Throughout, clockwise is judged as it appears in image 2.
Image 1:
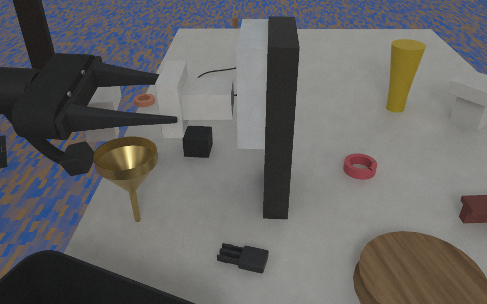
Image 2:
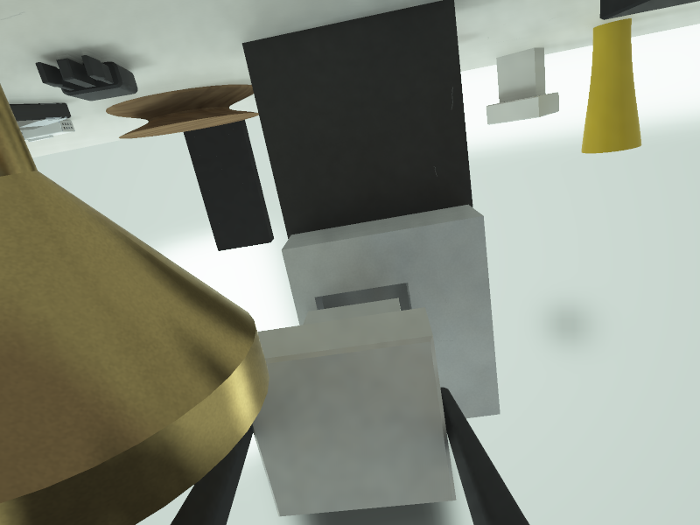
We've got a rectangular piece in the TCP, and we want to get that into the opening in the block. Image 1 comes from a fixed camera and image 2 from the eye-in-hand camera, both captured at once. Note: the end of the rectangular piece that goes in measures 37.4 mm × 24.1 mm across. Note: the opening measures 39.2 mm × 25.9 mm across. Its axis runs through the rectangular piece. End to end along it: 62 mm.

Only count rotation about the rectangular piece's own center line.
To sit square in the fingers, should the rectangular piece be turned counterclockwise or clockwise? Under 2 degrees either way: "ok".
clockwise
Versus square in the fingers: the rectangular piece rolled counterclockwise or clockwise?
counterclockwise
